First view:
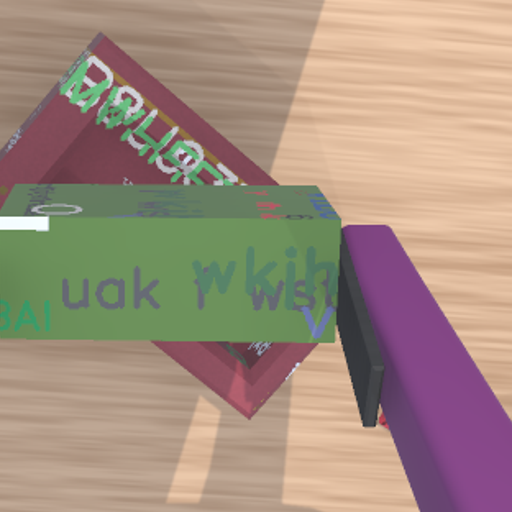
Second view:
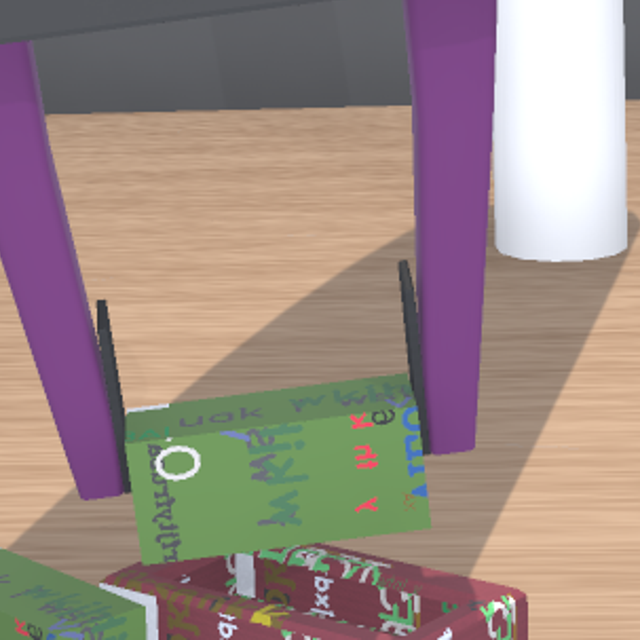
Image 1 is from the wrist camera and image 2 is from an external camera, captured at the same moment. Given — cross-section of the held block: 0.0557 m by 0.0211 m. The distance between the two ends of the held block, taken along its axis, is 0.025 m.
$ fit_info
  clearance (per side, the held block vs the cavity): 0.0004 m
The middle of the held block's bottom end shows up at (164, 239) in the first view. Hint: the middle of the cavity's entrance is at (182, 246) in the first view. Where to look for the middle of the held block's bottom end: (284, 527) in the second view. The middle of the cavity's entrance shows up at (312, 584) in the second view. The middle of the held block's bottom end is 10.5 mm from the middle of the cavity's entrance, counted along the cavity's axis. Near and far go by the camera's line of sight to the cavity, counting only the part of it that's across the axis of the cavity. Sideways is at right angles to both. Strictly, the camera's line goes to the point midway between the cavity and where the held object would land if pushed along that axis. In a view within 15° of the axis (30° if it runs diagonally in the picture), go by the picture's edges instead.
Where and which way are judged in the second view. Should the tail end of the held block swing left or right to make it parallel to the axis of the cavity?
right
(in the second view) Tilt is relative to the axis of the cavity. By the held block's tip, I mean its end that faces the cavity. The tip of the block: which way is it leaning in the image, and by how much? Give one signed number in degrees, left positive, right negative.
-5°
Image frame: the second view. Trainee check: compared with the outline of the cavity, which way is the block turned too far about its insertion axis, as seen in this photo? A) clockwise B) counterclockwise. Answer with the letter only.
B
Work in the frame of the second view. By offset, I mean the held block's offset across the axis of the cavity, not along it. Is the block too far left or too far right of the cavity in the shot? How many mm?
Left, 5.0 mm
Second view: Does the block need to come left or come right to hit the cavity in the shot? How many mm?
Right, 5.0 mm
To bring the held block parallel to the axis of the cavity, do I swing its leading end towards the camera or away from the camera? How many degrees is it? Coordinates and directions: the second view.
towards, 2°
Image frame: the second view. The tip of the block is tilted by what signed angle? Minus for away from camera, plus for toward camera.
-2°
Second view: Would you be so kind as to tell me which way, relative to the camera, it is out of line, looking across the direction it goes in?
Away from the camera
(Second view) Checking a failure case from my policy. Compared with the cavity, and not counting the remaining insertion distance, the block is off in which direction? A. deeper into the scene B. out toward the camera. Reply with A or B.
A
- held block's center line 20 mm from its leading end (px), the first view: (166, 271)
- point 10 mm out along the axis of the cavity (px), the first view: (189, 259)
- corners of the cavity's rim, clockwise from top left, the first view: (110, 113), (323, 292), (251, 373), (37, 199)
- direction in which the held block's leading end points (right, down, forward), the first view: [0.03, -0.22, 0.97]
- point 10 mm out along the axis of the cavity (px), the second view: (310, 535)
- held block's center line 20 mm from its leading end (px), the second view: (271, 430)
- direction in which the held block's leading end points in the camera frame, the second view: [0.13, 0.97, 0.21]
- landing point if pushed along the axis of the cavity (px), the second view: (286, 578)
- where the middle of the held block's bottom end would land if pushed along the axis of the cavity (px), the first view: (158, 227)
